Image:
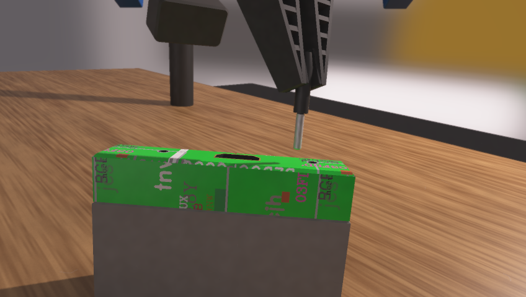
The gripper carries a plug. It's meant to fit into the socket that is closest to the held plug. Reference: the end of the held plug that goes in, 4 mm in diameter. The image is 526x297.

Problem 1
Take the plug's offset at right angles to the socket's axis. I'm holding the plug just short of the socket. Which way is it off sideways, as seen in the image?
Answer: Left.
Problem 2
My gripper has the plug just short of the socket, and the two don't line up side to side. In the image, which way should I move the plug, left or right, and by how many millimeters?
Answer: Right, 8 mm
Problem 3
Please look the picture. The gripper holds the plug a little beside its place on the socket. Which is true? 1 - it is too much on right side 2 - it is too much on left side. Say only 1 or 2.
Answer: 2
